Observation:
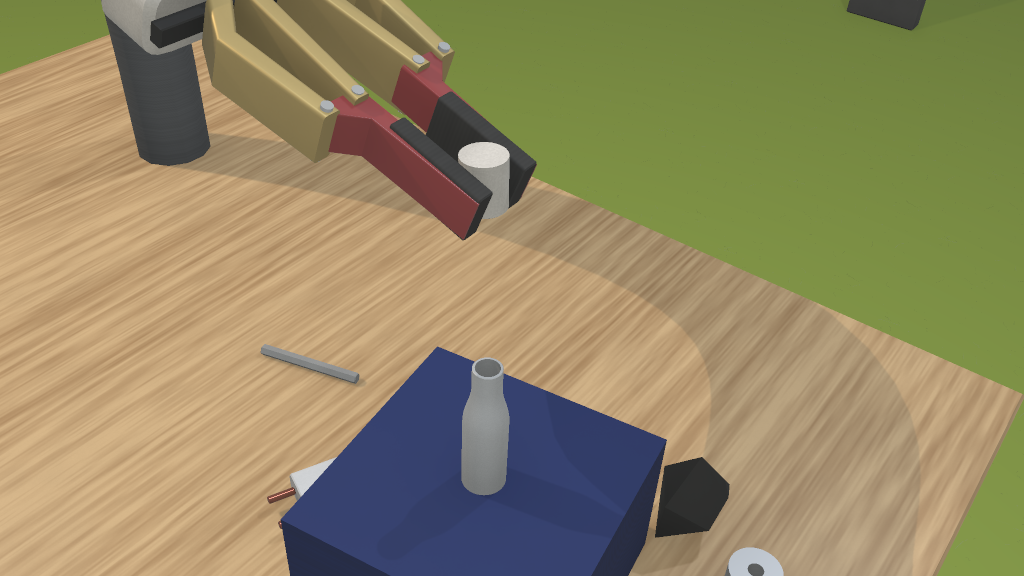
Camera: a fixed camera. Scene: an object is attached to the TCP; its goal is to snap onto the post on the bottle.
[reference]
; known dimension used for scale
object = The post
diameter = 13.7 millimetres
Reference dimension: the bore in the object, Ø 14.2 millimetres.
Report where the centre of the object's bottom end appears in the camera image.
(484, 205)
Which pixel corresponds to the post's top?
(487, 367)
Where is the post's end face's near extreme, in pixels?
(487, 379)
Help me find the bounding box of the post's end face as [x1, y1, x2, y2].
[472, 357, 503, 379]
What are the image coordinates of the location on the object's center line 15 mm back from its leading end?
(483, 170)
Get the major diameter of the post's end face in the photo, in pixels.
32
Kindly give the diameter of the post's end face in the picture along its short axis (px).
22
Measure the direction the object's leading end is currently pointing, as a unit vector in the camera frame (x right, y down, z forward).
[-0.01, 0.79, 0.61]
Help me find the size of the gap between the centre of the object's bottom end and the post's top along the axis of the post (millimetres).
87.1
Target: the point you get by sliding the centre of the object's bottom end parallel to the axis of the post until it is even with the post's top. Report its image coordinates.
(479, 376)
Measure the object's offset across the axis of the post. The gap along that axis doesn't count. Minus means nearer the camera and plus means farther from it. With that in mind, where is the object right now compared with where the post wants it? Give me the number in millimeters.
-5.5 mm
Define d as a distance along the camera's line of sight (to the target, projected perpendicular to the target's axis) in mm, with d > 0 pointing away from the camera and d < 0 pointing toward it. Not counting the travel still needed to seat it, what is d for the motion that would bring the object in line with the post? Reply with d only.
5.5
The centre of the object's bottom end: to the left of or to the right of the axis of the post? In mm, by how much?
3.6 mm left
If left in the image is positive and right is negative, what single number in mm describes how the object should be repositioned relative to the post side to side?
-3.6 mm
